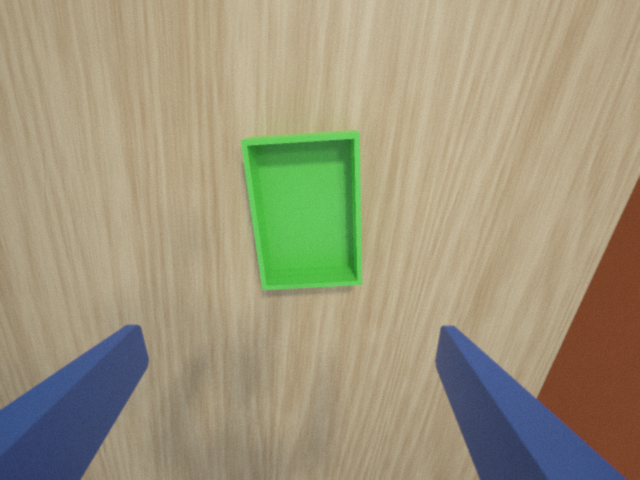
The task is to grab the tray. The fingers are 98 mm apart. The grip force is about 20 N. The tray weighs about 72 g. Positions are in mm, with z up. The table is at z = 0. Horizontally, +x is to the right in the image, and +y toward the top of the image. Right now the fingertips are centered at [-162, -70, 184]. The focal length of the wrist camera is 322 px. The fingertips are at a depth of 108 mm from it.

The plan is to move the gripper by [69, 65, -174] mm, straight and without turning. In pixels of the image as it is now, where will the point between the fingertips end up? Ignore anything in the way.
[398, 123]

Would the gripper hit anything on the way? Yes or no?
Yes

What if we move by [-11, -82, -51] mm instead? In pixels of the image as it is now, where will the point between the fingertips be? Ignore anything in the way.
[284, 400]

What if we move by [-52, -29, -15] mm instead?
[171, 376]

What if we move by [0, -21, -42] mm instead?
[300, 319]

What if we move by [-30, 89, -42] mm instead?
[208, 60]
